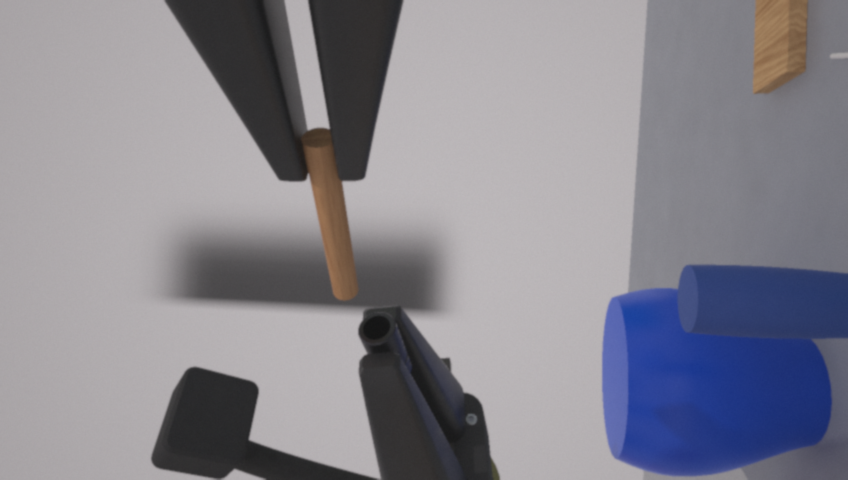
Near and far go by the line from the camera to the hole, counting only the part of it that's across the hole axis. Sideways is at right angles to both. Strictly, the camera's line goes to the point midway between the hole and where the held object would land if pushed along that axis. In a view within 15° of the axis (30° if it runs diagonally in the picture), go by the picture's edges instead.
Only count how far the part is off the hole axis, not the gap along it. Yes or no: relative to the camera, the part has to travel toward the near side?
Yes

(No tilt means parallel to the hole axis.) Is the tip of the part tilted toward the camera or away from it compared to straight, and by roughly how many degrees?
Away from the camera, 4°

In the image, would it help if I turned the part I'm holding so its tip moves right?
Yes

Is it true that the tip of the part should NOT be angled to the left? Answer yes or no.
yes

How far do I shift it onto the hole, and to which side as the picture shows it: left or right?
3 mm to the right

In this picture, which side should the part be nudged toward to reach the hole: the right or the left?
It should be nudged toward the right.
